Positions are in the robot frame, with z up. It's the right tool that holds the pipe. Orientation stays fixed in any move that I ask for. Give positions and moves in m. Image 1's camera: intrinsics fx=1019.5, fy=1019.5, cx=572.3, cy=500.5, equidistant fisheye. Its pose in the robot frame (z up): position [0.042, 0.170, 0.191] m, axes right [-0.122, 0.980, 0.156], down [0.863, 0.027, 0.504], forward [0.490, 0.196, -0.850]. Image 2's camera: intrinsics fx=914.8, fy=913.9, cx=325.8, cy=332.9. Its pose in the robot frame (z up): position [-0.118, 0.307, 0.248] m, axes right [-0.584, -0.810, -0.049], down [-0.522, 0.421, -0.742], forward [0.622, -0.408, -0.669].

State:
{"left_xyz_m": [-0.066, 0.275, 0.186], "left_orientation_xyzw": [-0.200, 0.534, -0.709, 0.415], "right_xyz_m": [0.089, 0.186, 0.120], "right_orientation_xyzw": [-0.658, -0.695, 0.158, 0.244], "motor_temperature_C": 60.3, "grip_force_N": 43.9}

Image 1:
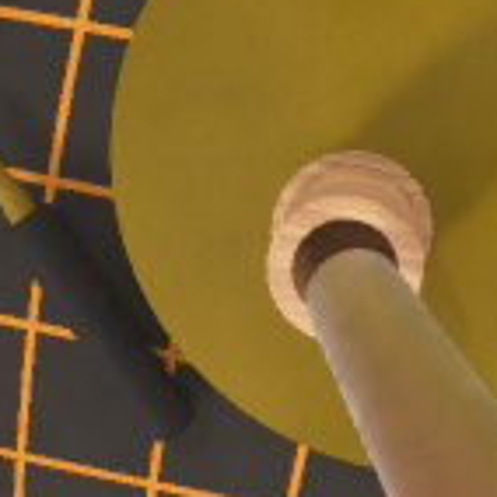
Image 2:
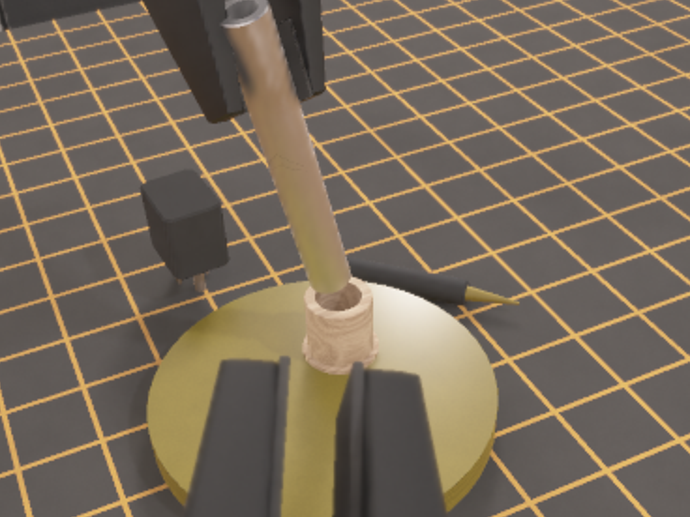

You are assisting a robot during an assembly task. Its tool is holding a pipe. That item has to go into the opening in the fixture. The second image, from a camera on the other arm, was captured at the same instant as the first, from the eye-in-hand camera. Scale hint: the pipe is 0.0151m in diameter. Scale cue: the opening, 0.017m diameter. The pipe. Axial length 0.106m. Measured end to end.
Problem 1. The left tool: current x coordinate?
-0.066
